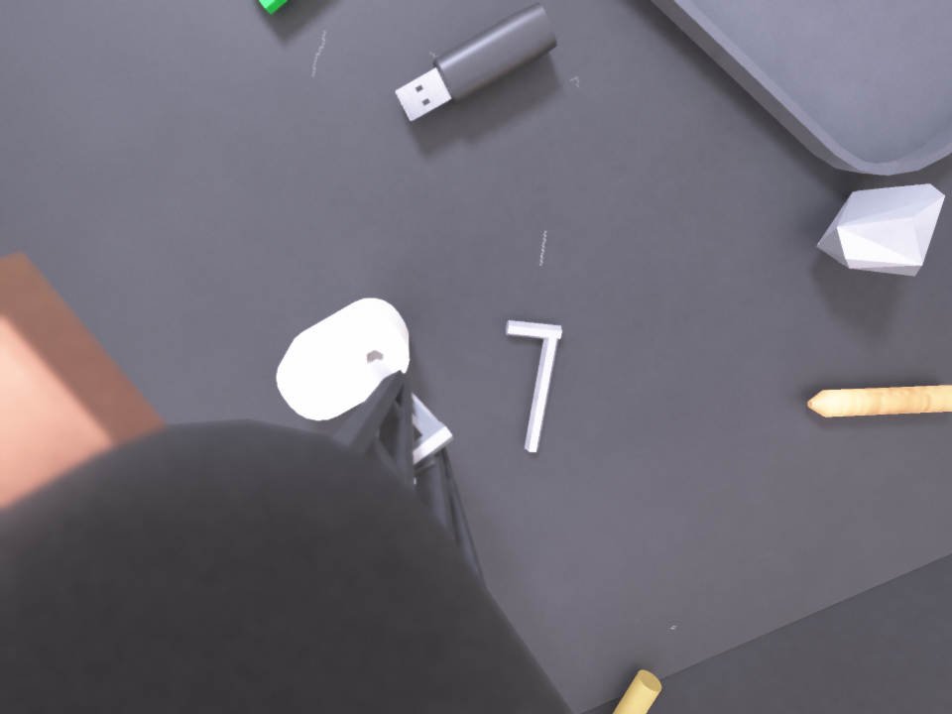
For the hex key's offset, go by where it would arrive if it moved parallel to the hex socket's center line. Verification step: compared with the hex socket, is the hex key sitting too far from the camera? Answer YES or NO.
NO
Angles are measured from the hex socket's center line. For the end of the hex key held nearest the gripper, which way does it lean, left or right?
right
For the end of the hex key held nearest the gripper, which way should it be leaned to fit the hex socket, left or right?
left
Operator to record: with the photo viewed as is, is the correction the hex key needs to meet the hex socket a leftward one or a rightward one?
Leftward
